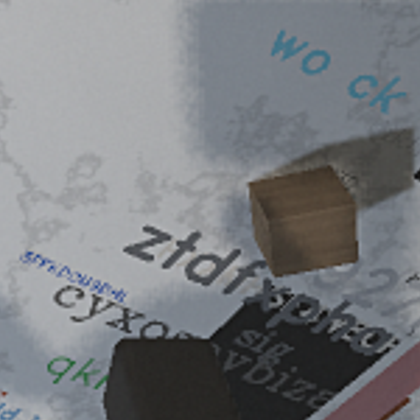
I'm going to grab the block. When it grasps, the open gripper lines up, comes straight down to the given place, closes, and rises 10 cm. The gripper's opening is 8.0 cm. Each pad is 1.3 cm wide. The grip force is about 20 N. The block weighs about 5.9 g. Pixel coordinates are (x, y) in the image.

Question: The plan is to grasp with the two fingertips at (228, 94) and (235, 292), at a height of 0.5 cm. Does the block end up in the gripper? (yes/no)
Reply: no
